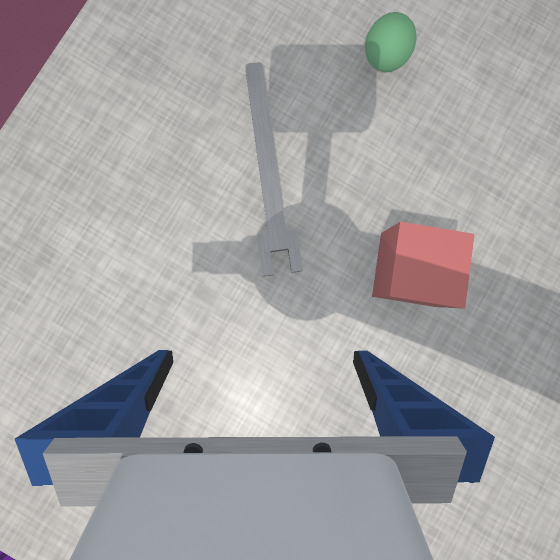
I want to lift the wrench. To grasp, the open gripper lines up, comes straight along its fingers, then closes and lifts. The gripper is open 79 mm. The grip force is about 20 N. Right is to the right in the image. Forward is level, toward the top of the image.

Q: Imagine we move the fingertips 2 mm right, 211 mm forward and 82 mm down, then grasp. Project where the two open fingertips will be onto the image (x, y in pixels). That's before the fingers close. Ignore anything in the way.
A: [215, 40] and [324, 42]

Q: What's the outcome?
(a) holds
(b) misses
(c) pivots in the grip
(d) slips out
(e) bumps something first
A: b

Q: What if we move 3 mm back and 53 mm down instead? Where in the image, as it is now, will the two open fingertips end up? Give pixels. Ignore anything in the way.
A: [199, 346] and [331, 346]

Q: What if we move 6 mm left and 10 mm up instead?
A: [151, 360] and [345, 360]

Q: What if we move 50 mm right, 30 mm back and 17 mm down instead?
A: [286, 411] and [447, 411]

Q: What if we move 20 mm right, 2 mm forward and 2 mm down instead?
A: [220, 351] and [396, 352]
